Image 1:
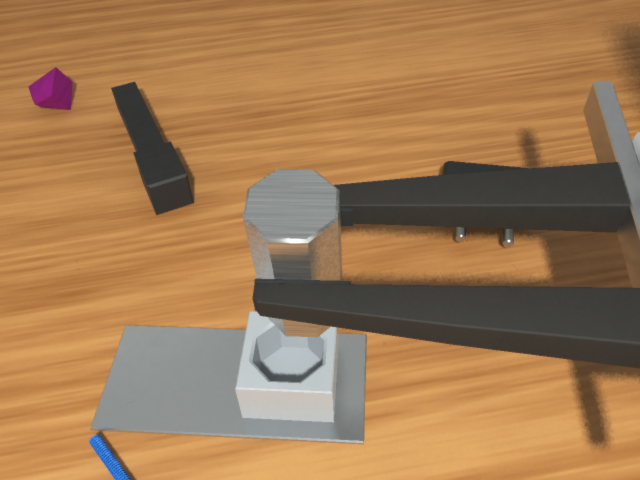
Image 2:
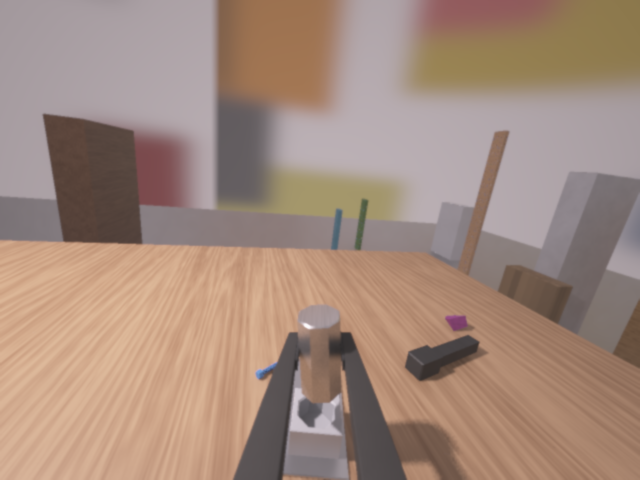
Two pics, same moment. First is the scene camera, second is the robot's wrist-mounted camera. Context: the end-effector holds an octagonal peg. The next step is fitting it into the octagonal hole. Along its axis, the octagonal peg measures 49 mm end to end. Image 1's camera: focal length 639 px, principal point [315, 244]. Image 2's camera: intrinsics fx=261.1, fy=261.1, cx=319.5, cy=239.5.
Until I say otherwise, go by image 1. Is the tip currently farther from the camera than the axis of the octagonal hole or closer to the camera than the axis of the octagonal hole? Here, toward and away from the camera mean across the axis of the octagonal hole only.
closer
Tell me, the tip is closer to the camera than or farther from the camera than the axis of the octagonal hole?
closer
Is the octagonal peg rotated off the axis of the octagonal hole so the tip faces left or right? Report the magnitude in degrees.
1° right
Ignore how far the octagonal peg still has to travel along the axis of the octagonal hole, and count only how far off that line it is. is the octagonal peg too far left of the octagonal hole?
no
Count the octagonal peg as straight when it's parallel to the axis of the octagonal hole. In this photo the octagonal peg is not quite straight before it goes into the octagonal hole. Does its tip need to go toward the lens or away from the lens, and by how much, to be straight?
Toward the lens, 8°
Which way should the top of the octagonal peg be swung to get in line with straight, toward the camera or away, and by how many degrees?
Away from the camera, 8°
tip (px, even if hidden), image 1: [304, 304]
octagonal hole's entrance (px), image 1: [288, 349]
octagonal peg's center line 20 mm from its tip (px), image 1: [299, 267]
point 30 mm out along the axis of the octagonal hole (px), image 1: [281, 292]
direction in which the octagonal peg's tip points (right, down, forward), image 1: [0.05, 0.58, 0.81]
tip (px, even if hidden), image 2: [321, 387]
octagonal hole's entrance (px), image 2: [316, 409]
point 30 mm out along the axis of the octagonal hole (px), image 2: [322, 371]
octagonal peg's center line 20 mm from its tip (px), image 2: [320, 358]
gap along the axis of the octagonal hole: 24.5 mm
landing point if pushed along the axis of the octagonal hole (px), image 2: [316, 419]
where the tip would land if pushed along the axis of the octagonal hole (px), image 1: [308, 349]
